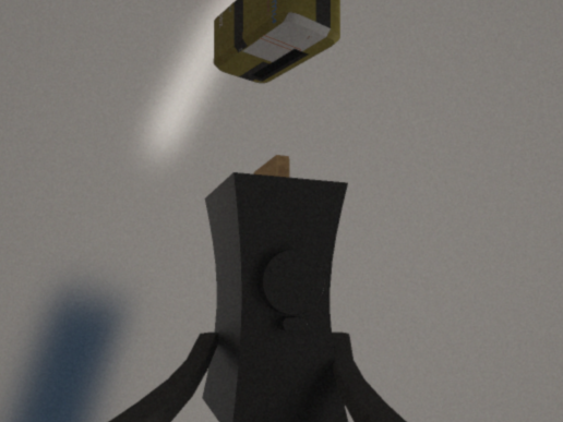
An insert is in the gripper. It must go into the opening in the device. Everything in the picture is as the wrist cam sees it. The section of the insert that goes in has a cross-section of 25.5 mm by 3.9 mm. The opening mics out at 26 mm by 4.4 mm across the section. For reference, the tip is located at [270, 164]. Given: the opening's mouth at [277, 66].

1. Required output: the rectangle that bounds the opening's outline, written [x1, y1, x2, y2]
[250, 50, 306, 80]
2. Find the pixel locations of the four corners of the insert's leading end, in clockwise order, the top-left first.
[254, 171], [276, 154], [288, 156], [264, 172]
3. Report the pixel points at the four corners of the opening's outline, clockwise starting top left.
[250, 77], [294, 50], [306, 54], [261, 80]
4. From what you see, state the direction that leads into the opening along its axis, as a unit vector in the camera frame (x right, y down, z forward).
[0.00, -1.00, 0.05]
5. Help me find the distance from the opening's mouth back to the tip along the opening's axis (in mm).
35.6 mm
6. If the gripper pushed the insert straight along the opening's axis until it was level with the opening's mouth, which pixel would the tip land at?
[270, 53]
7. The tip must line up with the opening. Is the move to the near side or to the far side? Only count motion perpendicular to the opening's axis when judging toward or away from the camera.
far side
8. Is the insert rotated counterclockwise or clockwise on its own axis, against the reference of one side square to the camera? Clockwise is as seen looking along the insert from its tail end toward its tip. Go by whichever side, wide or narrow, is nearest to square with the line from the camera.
clockwise
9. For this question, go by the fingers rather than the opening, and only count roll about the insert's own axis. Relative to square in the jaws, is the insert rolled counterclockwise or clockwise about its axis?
clockwise
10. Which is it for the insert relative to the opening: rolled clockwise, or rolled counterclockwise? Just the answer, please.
counterclockwise
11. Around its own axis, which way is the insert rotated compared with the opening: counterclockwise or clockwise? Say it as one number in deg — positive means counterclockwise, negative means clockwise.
17
